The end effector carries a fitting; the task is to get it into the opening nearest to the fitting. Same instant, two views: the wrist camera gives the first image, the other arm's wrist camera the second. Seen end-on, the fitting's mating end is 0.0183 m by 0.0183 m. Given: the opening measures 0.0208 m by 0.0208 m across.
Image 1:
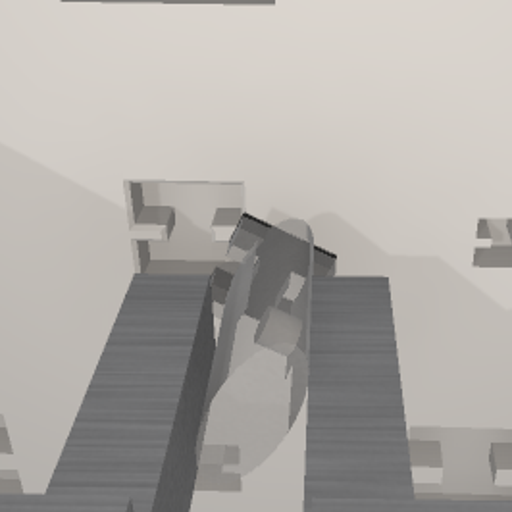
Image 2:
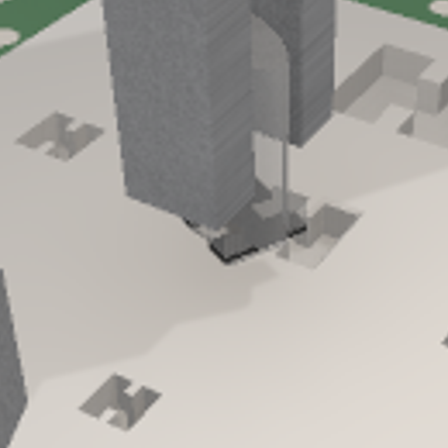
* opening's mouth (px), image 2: [292, 222]
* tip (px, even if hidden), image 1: [270, 258]

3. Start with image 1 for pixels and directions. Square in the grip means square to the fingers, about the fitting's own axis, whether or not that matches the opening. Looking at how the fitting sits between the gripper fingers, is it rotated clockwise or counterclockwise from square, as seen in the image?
Clockwise
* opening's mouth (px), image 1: [188, 236]

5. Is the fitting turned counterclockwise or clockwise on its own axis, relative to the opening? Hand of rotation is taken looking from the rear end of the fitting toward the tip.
clockwise
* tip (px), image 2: [242, 245]

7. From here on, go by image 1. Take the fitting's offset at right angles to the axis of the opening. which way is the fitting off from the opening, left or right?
right

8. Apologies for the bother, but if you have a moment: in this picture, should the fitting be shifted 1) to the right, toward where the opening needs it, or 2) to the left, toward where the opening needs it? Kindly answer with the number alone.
2
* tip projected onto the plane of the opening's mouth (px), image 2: [242, 260]
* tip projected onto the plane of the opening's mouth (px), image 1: [272, 248]

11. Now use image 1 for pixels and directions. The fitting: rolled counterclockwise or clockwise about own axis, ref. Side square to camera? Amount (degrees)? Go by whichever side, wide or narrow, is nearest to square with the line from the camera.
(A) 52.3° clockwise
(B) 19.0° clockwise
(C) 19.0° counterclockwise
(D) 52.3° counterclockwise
B
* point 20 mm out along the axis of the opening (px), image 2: [294, 141]

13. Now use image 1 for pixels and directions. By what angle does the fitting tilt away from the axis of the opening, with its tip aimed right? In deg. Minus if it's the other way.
-1.4
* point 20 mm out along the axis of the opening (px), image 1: [168, 288]
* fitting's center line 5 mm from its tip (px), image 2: [241, 225]

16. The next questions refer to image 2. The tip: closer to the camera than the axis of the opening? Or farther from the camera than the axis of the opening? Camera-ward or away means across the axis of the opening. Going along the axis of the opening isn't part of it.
closer

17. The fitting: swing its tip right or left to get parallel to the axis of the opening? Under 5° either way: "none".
none
